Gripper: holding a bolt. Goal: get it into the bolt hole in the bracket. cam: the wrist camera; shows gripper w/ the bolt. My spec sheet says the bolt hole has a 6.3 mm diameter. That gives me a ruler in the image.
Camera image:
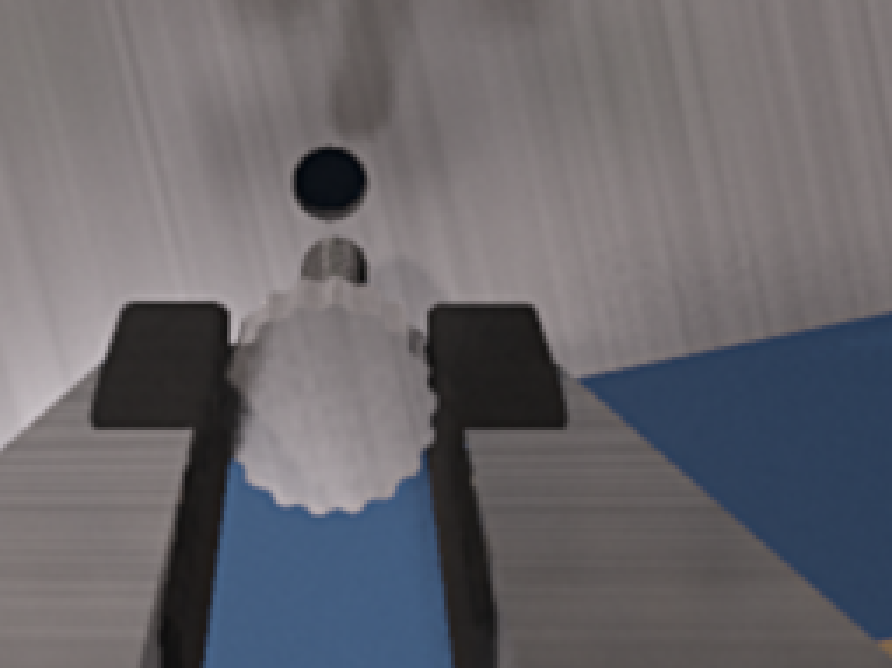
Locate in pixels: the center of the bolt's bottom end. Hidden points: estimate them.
(335, 268)
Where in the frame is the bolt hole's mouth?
(330, 183)
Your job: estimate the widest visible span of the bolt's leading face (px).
67
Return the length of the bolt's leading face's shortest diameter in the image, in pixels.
64
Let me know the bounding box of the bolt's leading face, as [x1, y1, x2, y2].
[301, 236, 368, 300]
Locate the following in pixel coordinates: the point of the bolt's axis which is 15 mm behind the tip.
(331, 343)
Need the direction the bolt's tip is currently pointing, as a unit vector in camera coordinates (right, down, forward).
[0.03, -0.11, 0.99]
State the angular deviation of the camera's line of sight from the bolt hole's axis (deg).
15
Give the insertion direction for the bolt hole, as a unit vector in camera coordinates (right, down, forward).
[0.01, -0.12, 0.99]
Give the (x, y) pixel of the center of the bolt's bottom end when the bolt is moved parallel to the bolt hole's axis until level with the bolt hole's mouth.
(334, 221)
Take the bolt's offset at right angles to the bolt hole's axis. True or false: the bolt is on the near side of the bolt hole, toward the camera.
False
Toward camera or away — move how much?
3.1 mm toward the camera.
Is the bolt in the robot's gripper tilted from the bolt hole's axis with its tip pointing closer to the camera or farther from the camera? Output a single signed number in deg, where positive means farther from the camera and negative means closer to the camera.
1
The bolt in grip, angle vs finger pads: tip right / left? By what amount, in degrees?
1 degree right
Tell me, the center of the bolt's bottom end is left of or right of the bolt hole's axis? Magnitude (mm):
0.3 mm right
